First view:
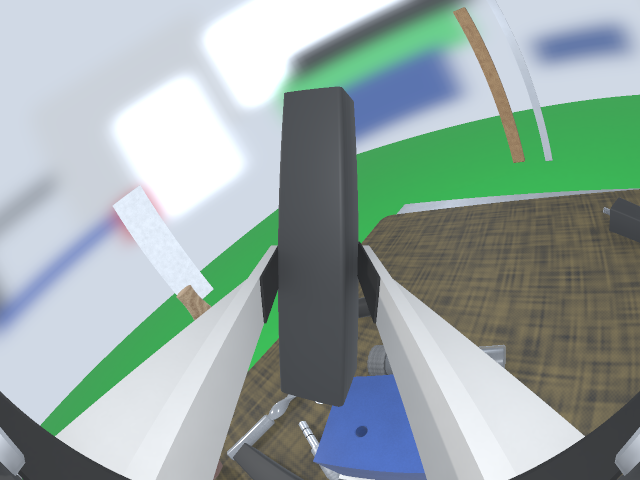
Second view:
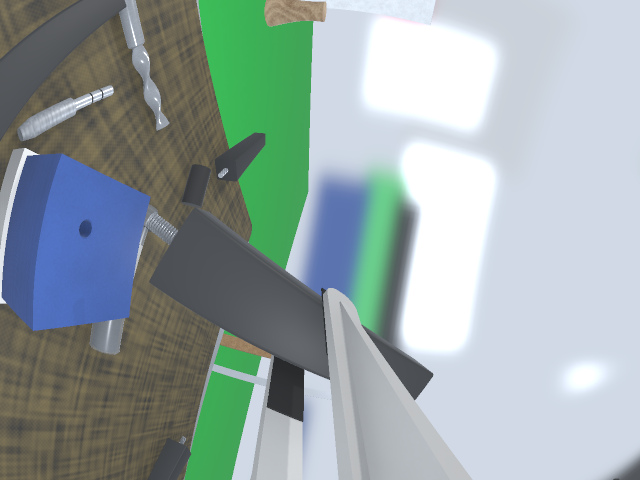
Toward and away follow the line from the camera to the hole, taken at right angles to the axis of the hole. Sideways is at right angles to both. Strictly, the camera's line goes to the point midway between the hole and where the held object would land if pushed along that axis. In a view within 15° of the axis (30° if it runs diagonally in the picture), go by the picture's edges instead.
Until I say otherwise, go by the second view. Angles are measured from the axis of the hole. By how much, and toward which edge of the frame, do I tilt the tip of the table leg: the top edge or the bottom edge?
23° toward the bottom edge
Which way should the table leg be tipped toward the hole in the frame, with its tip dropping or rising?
dropping
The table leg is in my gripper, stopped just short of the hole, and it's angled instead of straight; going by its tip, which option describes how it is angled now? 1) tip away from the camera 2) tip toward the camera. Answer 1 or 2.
2
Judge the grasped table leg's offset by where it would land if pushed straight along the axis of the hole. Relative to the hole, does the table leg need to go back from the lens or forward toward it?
Forward toward the lens, 4.3 mm.
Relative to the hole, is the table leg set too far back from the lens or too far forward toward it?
Too far back from the lens, 4.3 mm.
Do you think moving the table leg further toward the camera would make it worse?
No
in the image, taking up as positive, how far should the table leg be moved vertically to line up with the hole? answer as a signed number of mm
-8.4 mm
